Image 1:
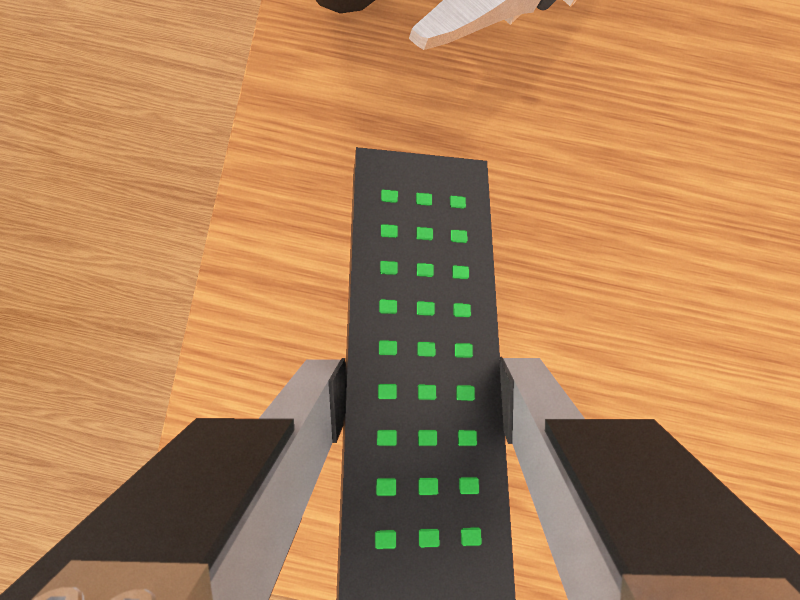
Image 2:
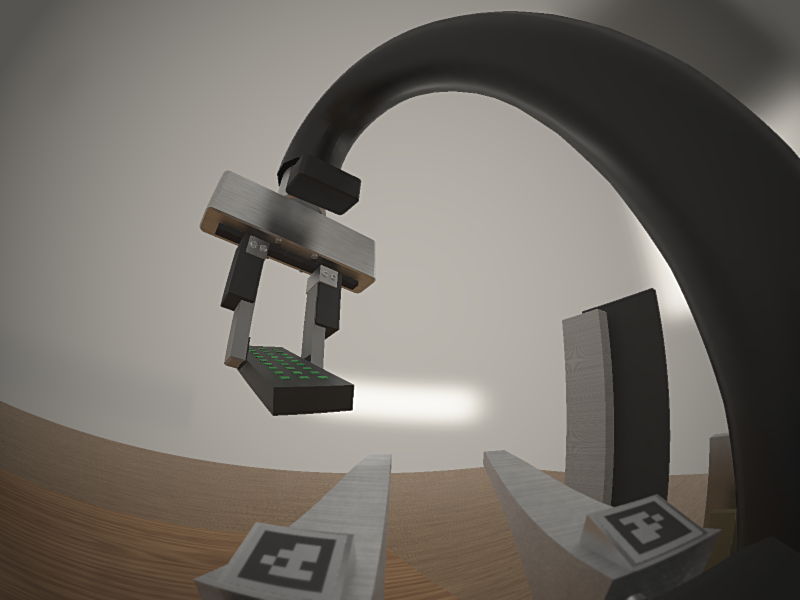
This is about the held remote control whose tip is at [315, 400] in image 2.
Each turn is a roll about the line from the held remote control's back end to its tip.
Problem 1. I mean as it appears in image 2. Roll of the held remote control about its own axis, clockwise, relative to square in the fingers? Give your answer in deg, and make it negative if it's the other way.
-13
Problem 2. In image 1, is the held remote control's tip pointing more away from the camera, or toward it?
away
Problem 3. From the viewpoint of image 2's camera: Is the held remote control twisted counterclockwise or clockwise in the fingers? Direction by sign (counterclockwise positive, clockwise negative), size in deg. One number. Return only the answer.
+13
